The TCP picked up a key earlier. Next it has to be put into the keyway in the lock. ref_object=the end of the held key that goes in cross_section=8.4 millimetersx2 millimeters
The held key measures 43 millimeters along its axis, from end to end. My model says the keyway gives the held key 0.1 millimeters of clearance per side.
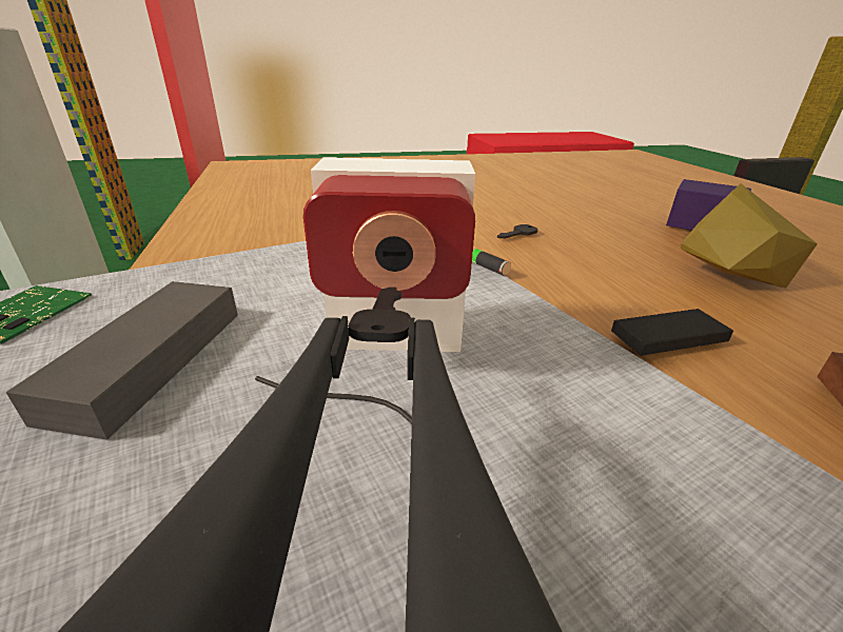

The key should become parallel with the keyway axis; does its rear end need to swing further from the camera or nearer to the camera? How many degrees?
further, 8°

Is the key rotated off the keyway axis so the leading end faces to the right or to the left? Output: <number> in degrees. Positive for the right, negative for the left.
4

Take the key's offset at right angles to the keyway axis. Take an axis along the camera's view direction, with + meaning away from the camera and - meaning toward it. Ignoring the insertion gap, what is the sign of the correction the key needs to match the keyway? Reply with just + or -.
-

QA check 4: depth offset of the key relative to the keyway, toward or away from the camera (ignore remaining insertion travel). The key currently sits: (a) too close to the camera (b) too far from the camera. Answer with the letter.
b

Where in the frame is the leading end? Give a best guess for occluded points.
(393, 289)

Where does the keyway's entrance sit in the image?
(394, 254)

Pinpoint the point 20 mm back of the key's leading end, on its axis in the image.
(386, 308)

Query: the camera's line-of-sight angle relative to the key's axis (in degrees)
20°

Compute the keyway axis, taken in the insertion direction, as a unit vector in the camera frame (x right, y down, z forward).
[0.01, -0.51, 0.86]

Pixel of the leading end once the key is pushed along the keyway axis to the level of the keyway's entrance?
(394, 282)

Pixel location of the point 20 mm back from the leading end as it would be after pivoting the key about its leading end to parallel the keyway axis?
(389, 316)

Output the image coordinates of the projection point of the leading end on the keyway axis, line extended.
(393, 261)

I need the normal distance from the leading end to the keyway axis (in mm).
12 mm
